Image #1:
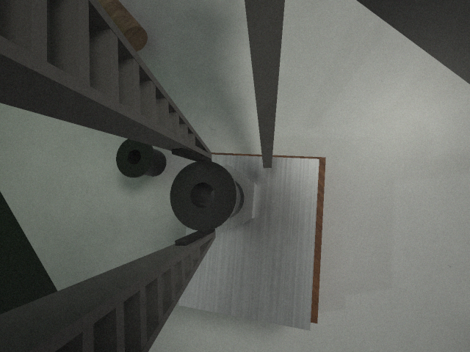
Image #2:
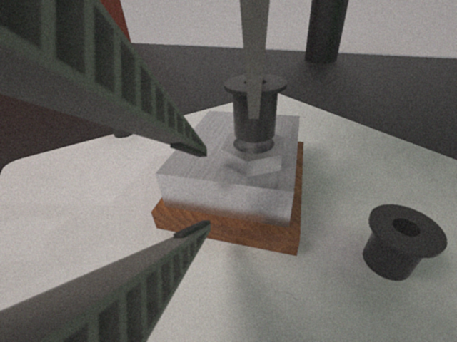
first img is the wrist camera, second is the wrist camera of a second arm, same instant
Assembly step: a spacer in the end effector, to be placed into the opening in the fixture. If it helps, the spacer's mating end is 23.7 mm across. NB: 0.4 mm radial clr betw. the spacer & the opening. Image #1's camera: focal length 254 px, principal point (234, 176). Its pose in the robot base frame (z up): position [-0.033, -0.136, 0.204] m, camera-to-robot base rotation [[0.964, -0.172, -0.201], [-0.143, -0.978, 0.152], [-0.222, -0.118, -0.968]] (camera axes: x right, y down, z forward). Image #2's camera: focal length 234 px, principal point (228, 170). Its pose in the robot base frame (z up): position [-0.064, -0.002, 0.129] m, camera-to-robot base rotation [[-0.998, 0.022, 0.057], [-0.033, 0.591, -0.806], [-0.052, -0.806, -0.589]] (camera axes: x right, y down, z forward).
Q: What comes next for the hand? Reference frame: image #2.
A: It's lined up and straight, so slide it straight in.
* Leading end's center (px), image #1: (219, 197)
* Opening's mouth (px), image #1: (223, 198)
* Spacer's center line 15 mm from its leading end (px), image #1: (211, 196)
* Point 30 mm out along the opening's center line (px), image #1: (207, 195)
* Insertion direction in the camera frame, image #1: [0.22, 0.12, 0.97]
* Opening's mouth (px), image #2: (253, 143)
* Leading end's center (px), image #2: (254, 132)
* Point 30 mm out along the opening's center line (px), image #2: (254, 92)
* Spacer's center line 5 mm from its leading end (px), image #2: (254, 124)
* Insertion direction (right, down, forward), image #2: [0.05, 0.81, 0.59]
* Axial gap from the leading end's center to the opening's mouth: 7.0 mm
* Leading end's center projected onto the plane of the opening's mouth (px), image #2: (254, 143)
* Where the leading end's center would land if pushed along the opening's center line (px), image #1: (223, 197)
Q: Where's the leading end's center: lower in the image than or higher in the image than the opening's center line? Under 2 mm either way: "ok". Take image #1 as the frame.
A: ok
